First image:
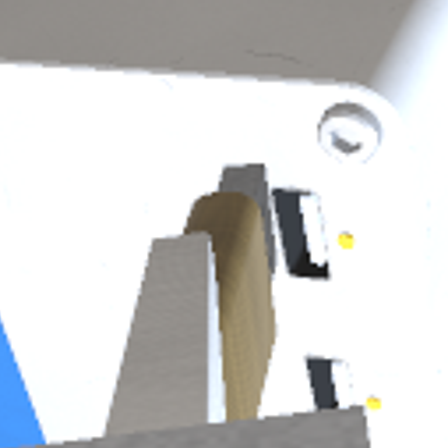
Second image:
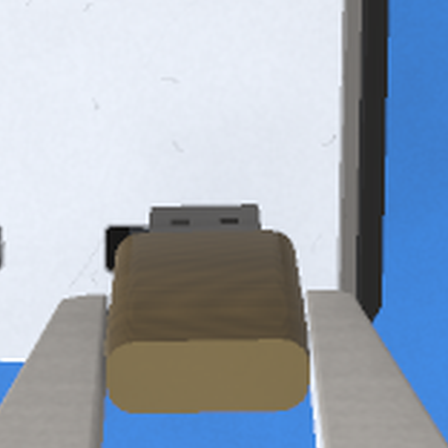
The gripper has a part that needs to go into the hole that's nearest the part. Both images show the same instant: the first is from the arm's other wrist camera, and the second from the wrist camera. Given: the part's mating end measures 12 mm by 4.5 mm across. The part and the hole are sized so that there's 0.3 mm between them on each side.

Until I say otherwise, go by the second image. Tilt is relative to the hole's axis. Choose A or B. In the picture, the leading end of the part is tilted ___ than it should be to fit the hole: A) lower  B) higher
B
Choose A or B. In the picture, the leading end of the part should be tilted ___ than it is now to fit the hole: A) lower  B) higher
A
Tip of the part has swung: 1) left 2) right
1
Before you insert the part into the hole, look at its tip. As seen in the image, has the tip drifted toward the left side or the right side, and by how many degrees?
The left side, 10 degrees
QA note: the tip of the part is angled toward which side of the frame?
Left
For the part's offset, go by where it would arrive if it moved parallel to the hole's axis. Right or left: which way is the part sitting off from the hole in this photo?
right
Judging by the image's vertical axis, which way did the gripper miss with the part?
Up
